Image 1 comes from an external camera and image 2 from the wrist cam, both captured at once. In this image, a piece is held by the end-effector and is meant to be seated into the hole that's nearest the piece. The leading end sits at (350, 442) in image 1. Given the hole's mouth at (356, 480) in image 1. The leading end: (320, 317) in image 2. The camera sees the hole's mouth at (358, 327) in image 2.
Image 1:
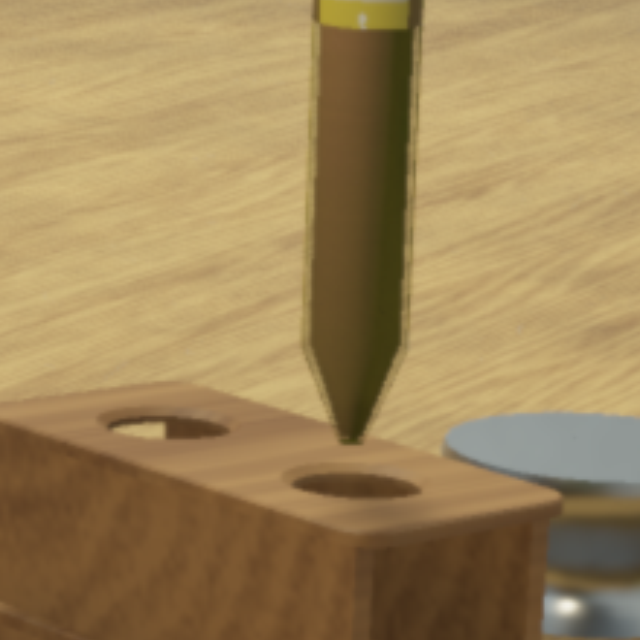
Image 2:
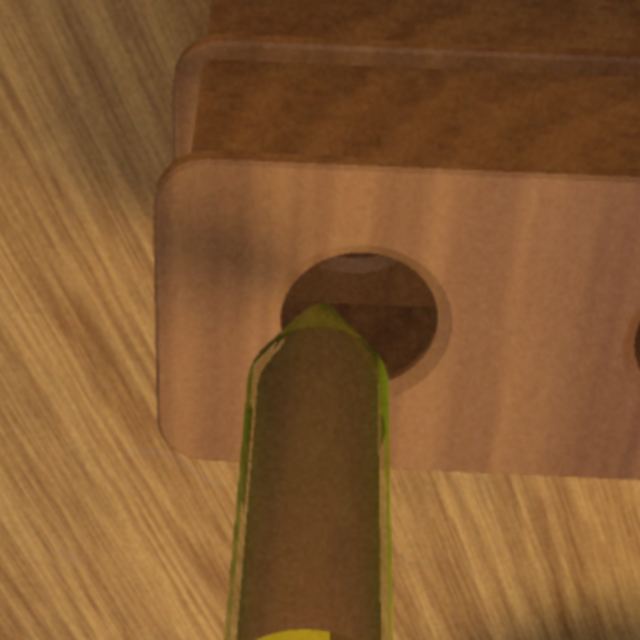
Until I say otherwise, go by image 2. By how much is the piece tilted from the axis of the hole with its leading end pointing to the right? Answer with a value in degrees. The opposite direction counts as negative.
1
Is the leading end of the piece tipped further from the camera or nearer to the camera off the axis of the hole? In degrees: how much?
1° further
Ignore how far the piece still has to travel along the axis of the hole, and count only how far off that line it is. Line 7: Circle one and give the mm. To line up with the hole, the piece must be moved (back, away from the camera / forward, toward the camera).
Back, away from the camera, 5.6 mm
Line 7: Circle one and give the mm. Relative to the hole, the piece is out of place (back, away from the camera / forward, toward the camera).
Forward, toward the camera, 5.6 mm
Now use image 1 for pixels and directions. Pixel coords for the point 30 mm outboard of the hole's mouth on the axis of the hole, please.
(367, 246)
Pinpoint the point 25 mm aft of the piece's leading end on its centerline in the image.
(358, 245)
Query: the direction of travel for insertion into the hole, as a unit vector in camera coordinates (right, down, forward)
[-0.06, 0.95, 0.30]
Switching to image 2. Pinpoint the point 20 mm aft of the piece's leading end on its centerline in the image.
(315, 437)
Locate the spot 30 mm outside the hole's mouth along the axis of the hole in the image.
(361, 513)
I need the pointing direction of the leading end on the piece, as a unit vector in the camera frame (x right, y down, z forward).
[0.06, -0.70, 0.71]
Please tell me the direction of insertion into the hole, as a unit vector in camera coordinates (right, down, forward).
[0.04, -0.71, 0.70]
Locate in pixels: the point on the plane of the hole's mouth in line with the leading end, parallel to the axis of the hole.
(320, 281)
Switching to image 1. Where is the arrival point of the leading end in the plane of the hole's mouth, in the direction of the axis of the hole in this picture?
(348, 492)
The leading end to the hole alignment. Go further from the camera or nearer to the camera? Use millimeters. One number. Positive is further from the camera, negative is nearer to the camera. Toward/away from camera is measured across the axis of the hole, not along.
6.8
